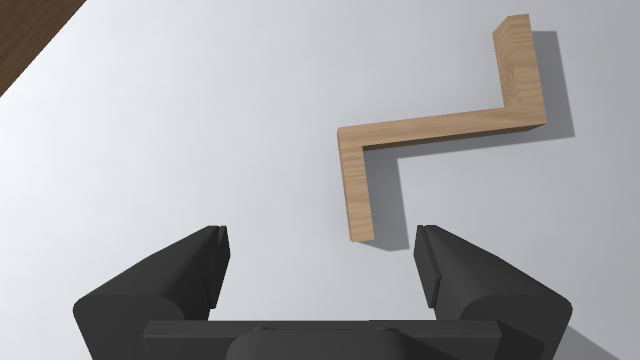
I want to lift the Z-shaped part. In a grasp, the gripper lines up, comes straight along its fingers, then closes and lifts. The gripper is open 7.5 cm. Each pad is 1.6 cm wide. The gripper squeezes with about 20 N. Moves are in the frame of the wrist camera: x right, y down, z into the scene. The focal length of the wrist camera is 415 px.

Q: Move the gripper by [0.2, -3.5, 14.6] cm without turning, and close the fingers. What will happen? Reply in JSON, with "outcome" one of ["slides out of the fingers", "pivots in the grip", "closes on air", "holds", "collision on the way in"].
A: {"outcome": "holds"}

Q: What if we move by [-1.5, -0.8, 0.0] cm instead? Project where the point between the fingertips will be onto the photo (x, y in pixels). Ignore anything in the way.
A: [284, 219]

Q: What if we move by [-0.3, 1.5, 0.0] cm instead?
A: [315, 278]

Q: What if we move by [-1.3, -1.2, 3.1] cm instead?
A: [295, 206]
